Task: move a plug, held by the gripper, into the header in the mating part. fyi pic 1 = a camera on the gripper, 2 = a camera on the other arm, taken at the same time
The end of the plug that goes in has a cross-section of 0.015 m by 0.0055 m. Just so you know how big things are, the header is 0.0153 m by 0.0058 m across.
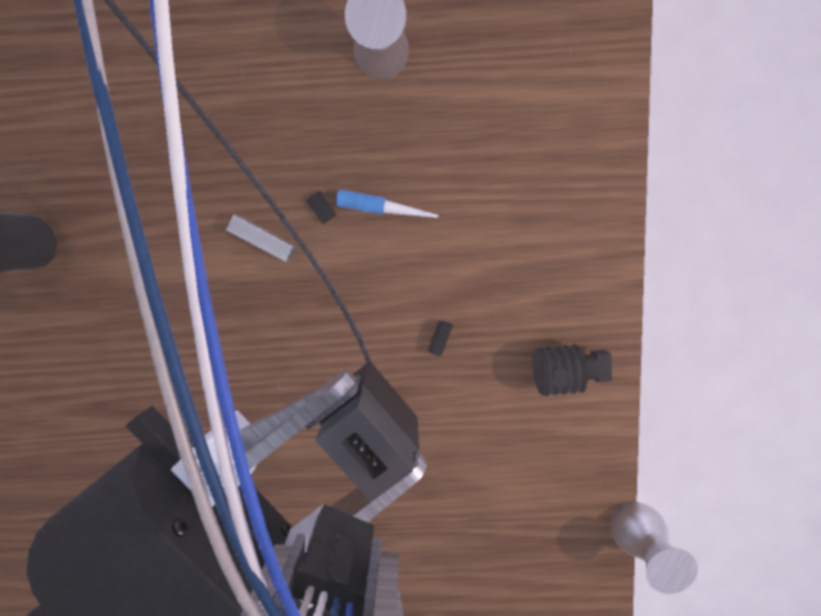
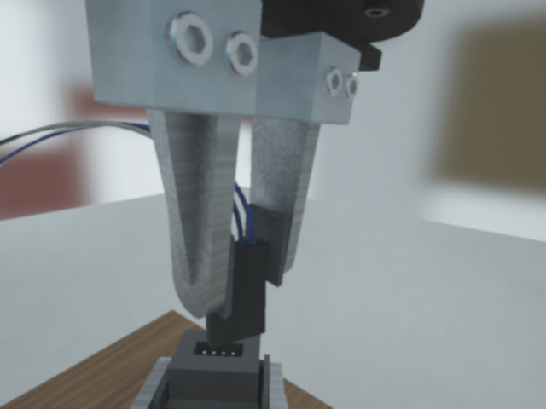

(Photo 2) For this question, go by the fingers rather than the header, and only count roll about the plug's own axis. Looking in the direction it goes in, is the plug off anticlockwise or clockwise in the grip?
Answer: clockwise
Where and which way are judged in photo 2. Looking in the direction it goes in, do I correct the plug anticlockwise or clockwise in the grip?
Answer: anticlockwise
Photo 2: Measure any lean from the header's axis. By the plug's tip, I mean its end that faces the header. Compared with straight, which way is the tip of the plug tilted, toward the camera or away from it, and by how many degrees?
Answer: Toward the camera, 3.8°
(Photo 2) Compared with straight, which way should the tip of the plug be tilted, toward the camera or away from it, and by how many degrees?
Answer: Away from the camera, 3.8°
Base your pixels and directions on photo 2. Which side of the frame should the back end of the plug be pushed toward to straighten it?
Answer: Right
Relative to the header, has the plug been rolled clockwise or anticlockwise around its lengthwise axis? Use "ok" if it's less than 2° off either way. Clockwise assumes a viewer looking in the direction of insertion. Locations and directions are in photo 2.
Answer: anticlockwise
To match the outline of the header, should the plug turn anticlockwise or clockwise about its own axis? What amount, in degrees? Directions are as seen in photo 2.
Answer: 26.1° clockwise
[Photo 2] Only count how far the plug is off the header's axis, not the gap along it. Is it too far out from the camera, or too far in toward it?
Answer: Too far in toward the camera, 10.9 mm.
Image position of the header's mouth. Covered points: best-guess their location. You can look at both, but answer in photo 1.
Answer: (364, 456)
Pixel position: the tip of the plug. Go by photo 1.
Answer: (345, 522)
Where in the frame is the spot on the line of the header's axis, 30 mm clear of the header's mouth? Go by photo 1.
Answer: (351, 526)
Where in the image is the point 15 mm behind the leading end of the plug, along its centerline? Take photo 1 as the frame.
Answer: (337, 563)
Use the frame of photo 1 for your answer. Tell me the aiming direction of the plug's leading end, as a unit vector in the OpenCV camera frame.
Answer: [-0.03, -0.11, 0.99]
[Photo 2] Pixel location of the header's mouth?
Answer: (218, 348)
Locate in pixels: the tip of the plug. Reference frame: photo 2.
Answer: (236, 335)
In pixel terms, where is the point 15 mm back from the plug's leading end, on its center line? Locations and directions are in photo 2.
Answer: (235, 282)
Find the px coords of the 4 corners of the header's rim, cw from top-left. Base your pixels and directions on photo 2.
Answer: (196, 340), (244, 343), (242, 357), (191, 354)
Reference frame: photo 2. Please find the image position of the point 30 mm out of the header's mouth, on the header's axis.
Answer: (219, 261)
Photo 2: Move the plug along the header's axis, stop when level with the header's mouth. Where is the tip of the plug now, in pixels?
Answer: (235, 377)
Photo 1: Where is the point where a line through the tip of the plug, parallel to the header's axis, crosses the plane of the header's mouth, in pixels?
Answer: (352, 490)
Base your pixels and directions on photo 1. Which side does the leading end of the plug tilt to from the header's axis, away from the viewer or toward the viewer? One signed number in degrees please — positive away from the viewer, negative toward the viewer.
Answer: 4.1
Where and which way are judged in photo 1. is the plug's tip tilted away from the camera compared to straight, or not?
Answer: yes
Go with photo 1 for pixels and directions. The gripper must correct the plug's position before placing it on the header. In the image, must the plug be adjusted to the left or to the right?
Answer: To the right
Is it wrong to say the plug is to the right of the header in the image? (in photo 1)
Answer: Yes
